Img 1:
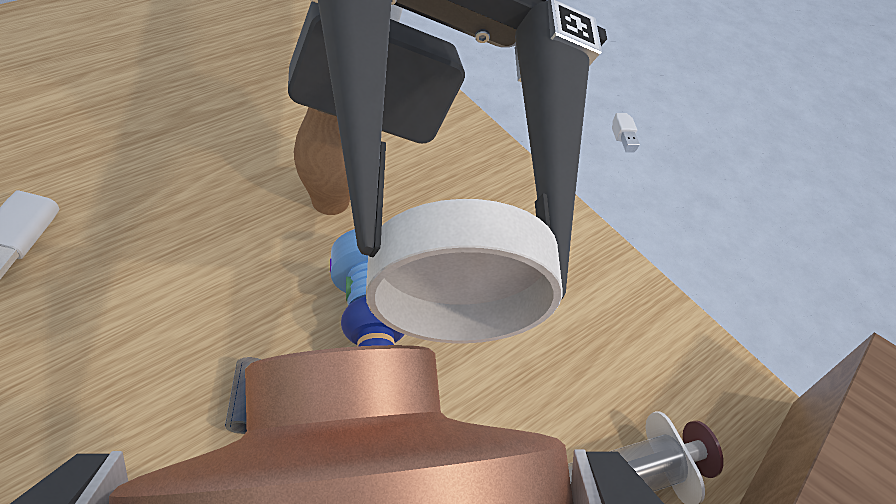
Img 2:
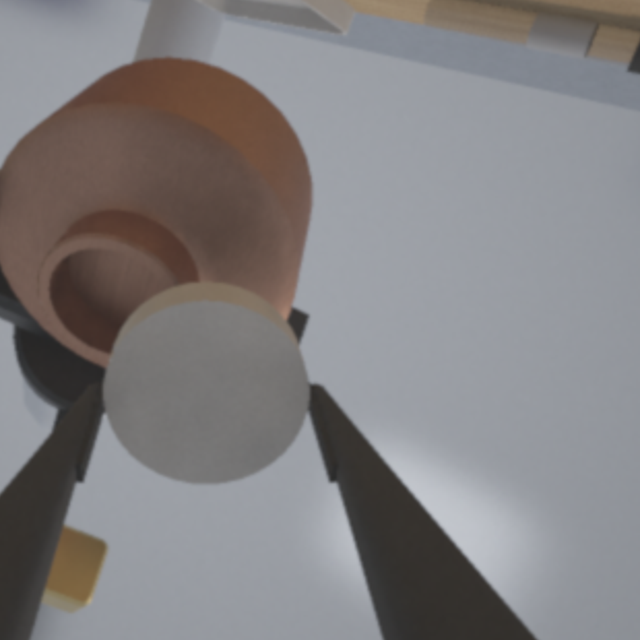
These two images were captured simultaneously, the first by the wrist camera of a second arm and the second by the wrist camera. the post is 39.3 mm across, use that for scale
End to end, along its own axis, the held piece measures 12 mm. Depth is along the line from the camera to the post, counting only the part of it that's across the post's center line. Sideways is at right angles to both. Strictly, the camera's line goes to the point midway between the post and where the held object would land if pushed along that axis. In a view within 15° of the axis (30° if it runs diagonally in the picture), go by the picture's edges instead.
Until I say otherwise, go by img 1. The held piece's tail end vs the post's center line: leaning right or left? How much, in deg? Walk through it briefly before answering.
Leading end at (464,301)
10 mm back along its center line: (463,263)
If it were straight, that would be at (459,257)
The difference has a component of 4.4 px right
At about 4.35 px/mm, that's 4.4 / 4.35 = 1.0 mm
Its tail end leans asin(1.0 / 10) = 6° that way, so its leading end points left
So: 6 degrees right

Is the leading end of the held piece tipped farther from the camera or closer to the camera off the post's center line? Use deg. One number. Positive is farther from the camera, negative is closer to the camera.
-19

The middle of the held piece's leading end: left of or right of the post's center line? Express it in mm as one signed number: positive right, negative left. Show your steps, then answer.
Leading end at (464,301), post at (341,359)
Gap along the axis ≈ 10.7 mm
Pushed straight on, it lands at (469,349)
Its miss has a component of 127.6 px right
Scale that way ≈ 4.67 px/mm
Offset = 127.6 / 4.67 = 27.3 mm
So: +27.3

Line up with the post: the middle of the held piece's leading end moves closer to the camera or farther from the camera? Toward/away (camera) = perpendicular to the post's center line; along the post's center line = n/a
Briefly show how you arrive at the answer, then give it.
Img 1: leading end at (464,301), post at (341,359)
Img 2: leading end at (206,371), post at (110,304)
Let g be the gap along the axis, d the offset away from img 1's camera, and s the offset to the right in img 1
s ≈ 27.4 mm
In img 1 it looks 10.5 mm out along the axis: 0.99 g - 0.11 d + 0.01 s = 10.5
In img 2 it looks 1.7 mm out along the axis: 0.67 g - 0.74 d - 0.08 s = 1.7
Solving: g = 10.8 mm, d = 4.6 mm
So: closer
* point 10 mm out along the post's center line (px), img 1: (339,312)
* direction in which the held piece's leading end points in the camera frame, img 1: [0.01, 0.84, -0.55]
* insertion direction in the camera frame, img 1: [0.10, 0.96, -0.25]
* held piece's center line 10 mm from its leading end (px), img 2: (206,392)
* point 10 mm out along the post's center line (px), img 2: (94,329)
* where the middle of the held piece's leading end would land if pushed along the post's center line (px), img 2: (216,342)

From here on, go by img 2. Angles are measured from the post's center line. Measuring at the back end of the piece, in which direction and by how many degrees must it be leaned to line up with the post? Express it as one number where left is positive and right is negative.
+6°

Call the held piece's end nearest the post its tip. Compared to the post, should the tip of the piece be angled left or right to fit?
Right.

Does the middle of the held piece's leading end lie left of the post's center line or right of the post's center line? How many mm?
27.4 mm right
